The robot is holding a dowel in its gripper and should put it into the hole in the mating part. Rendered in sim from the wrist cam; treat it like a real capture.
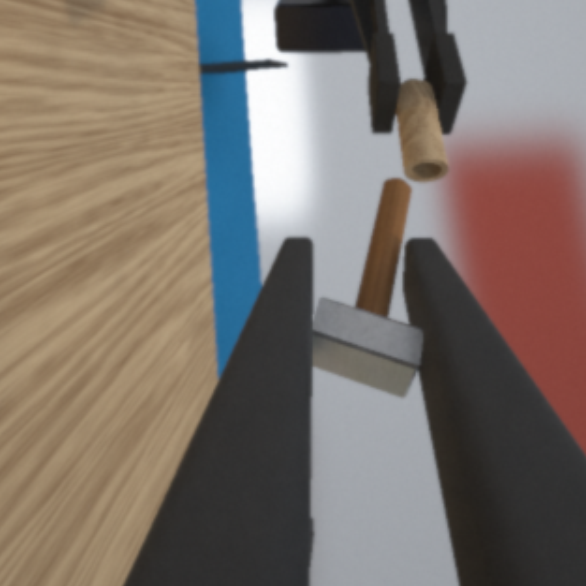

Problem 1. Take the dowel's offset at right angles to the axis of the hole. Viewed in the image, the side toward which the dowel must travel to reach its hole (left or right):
Right
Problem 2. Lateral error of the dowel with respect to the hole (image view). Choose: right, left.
Left
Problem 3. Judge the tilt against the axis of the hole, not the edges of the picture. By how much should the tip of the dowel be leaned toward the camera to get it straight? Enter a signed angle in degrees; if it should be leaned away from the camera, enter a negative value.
6°
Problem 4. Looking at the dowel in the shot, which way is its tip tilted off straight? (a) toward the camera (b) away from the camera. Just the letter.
b
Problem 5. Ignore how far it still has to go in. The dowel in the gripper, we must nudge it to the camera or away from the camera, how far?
Away from the camera, 7.2 mm.
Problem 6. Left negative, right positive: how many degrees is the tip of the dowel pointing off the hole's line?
16°
